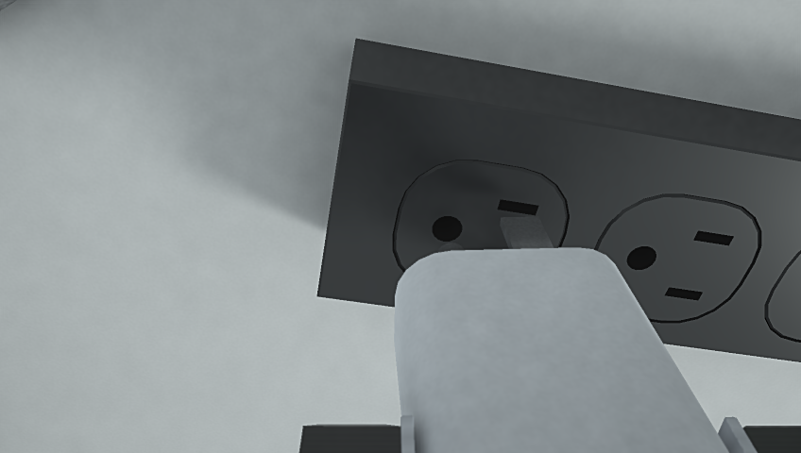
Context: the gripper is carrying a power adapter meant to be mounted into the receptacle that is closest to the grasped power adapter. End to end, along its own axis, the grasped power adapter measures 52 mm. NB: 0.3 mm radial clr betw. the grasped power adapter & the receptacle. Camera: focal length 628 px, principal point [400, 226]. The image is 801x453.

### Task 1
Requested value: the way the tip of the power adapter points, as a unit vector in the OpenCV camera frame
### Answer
[-0.08, -0.55, 0.83]
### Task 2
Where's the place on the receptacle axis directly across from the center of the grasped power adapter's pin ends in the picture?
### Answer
[482, 248]
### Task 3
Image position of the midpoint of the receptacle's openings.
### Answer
[479, 233]
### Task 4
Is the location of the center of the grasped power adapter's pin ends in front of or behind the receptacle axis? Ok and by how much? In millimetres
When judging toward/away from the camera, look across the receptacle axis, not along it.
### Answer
Behind, 1 mm
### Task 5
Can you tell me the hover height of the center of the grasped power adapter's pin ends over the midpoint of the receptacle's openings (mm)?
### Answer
4 mm
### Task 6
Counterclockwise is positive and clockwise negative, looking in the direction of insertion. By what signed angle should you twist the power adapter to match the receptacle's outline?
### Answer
-9°
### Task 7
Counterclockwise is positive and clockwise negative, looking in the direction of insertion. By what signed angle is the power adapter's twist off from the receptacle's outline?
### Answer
+9°
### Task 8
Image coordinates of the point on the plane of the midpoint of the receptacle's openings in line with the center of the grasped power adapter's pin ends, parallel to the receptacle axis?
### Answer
[481, 237]
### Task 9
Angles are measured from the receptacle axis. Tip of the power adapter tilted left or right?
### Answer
Left
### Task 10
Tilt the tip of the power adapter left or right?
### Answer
Right
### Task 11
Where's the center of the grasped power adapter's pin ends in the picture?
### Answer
[484, 251]
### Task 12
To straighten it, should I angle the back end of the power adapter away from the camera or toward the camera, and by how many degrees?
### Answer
Toward the camera, 2 degrees
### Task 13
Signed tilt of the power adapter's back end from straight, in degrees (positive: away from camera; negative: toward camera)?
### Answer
+2°
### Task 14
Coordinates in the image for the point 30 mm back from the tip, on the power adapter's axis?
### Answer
[527, 385]
